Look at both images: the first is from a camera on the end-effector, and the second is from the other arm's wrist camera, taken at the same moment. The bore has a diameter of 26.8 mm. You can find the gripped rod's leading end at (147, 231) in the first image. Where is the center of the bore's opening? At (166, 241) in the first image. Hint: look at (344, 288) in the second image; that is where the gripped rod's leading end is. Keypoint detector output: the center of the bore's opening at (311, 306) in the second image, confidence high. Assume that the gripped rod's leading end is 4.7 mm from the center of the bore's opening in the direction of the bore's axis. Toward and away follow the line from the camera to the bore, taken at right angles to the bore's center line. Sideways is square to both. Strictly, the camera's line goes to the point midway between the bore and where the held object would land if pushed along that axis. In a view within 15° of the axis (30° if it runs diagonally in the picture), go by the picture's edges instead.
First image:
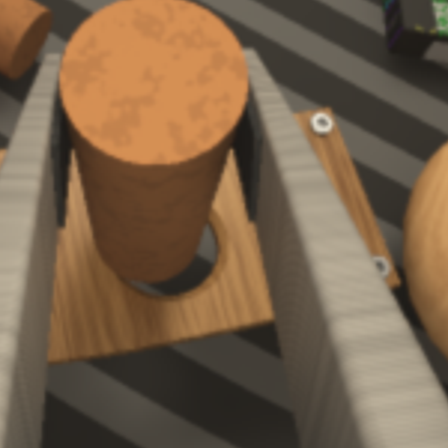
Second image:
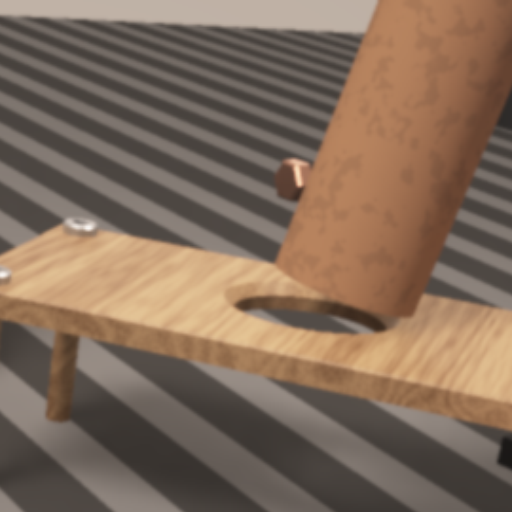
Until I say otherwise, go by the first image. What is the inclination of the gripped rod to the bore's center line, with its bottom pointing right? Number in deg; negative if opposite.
+5
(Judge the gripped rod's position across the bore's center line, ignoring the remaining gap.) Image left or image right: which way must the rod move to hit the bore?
Image right
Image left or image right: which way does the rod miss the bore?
Image left
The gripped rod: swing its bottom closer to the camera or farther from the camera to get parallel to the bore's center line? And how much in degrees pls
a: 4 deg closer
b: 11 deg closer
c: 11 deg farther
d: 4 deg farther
b
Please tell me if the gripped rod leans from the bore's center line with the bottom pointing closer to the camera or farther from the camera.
Farther
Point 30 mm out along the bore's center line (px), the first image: (194, 189)
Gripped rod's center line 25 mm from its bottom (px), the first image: (148, 201)
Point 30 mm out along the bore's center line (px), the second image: (342, 133)
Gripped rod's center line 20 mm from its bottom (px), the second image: (390, 177)
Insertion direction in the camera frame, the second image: [-0.10, 0.91, 0.40]
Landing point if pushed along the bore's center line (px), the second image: (339, 314)
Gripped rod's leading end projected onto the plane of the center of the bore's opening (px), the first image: (143, 238)
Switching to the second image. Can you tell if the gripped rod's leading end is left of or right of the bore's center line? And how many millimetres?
5 mm right
